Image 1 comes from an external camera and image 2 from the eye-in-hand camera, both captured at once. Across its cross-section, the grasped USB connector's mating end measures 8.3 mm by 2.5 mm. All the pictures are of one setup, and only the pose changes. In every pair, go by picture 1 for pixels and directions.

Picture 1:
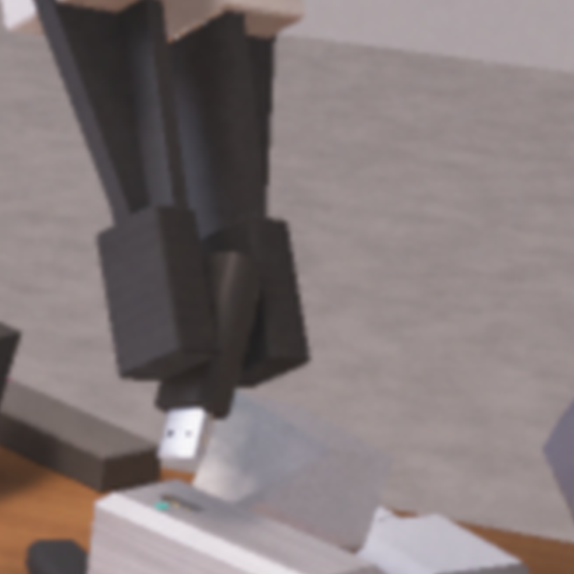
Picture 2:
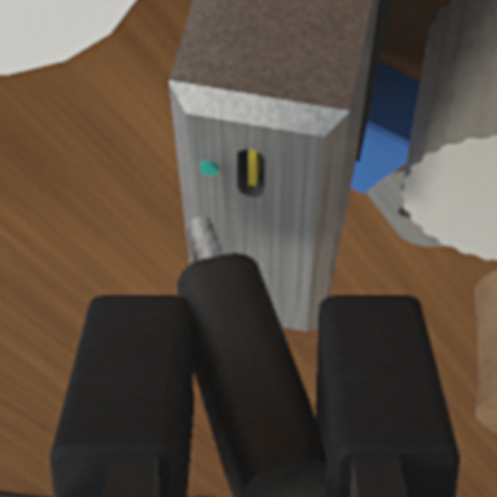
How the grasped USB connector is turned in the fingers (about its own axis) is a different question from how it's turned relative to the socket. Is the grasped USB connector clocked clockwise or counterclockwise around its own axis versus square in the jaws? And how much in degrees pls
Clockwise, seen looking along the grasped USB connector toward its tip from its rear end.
1.3° counterclockwise
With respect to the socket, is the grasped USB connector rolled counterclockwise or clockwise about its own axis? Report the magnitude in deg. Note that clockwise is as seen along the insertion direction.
0.8° counterclockwise
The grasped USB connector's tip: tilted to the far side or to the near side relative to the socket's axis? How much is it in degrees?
30.6° to the near side
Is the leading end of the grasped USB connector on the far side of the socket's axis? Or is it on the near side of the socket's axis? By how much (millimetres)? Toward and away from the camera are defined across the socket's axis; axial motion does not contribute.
3.4 mm to the near side

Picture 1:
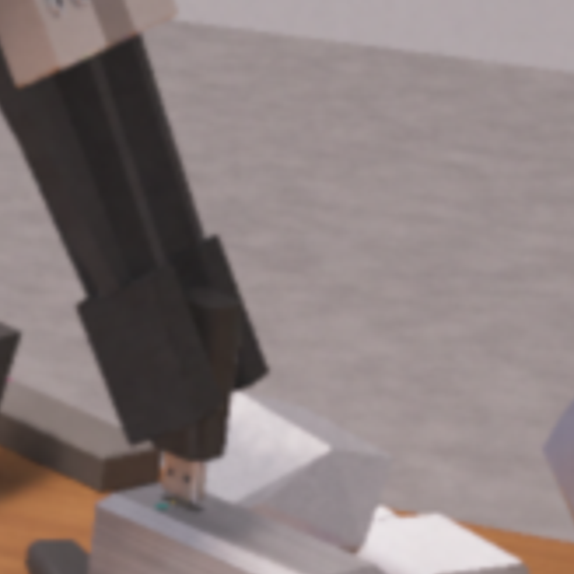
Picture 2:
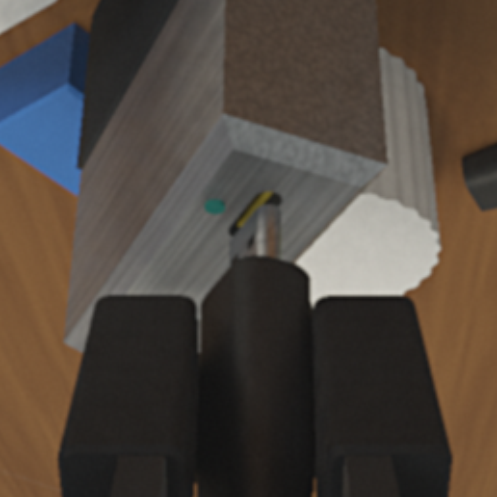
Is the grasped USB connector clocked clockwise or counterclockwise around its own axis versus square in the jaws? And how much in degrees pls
25.7° clockwise
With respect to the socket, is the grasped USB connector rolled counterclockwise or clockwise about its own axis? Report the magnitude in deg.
0.0°
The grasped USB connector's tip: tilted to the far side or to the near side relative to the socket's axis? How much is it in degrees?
0.0°
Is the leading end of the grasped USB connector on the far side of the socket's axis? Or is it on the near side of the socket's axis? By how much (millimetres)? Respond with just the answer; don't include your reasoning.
0.0 mm

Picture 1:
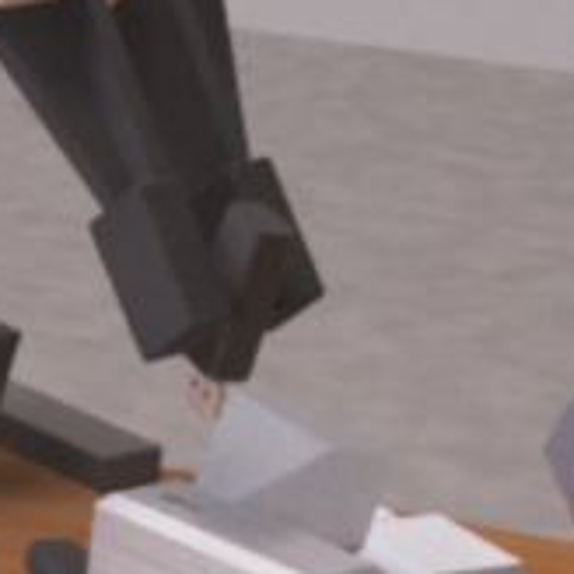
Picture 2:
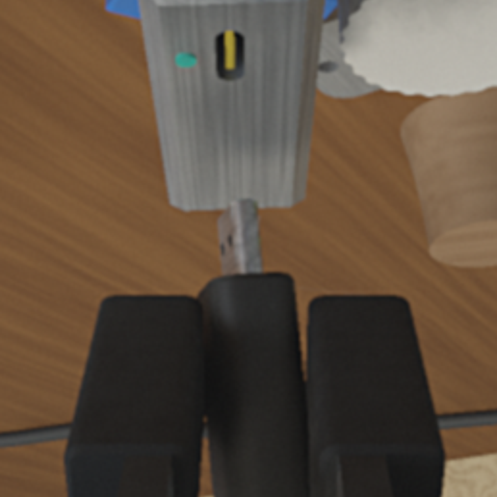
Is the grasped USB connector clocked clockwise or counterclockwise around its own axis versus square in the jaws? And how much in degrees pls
12.5° clockwise
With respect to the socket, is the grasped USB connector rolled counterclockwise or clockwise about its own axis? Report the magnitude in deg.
11.5° clockwise
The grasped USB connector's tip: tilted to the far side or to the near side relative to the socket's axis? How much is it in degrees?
6.2° to the far side
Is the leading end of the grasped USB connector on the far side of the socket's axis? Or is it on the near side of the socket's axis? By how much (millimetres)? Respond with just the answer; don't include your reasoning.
1.1 mm to the near side

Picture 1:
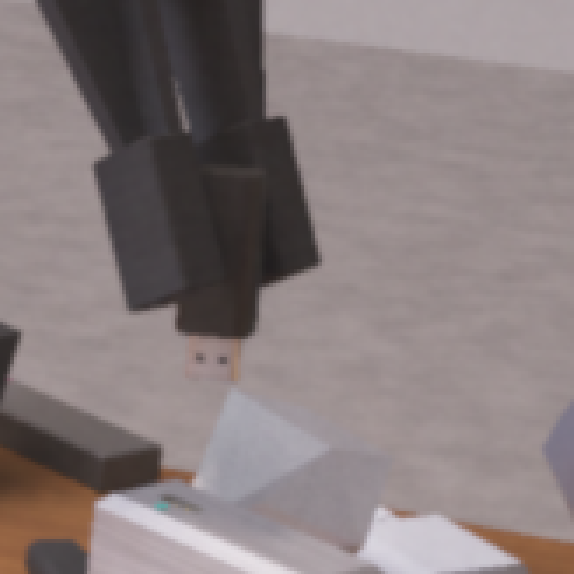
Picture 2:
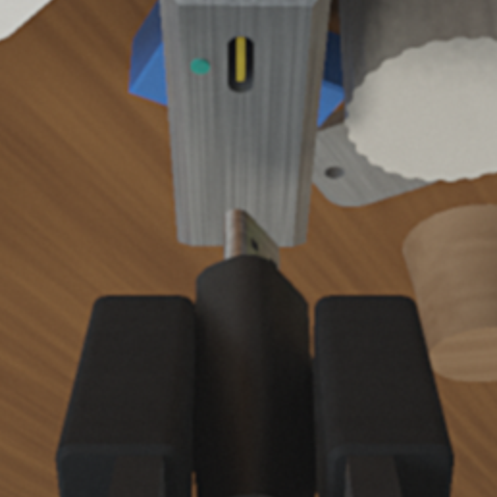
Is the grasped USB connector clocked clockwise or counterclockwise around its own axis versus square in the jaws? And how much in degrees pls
29.9° counterclockwise
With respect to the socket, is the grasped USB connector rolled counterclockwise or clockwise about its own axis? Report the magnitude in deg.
30.9° counterclockwise
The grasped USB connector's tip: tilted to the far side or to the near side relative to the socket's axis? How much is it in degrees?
3.6° to the near side
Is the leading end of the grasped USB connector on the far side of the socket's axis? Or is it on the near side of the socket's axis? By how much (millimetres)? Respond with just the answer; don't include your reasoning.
0.5 mm to the near side

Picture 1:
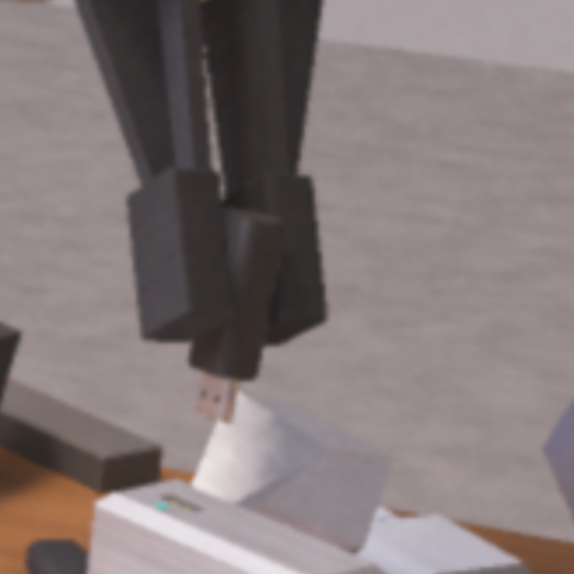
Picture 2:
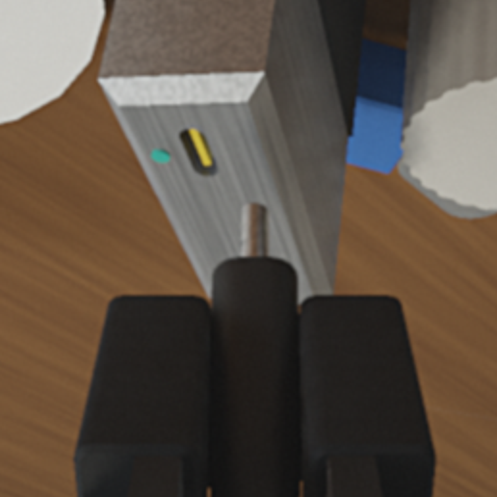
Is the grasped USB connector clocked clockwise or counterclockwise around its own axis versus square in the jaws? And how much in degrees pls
0.0°
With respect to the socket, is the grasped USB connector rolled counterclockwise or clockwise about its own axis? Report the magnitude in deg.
11.5° clockwise
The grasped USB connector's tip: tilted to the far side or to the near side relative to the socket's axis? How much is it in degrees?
7.0° to the near side
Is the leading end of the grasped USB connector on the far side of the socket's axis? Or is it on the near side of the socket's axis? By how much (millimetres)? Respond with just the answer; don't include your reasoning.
8.1 mm to the far side

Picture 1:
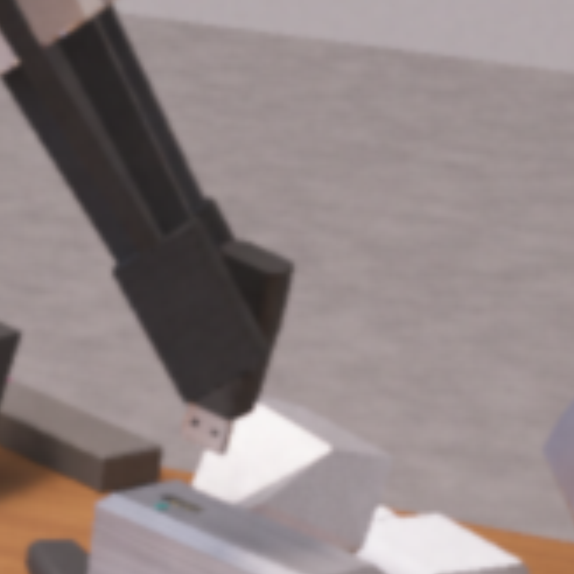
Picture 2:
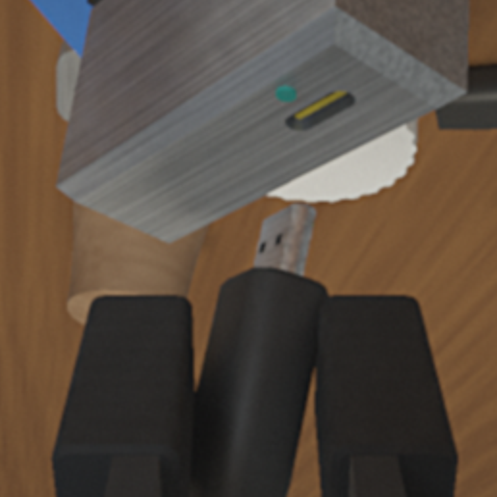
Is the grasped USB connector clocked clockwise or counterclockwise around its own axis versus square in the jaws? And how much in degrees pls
23.7° clockwise
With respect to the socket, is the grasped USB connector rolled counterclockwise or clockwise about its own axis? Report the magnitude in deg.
14.6° counterclockwise
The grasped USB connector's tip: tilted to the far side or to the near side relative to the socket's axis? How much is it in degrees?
7.2° to the far side
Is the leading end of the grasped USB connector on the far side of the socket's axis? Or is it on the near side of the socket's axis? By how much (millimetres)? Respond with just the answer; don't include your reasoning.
2.1 mm to the near side
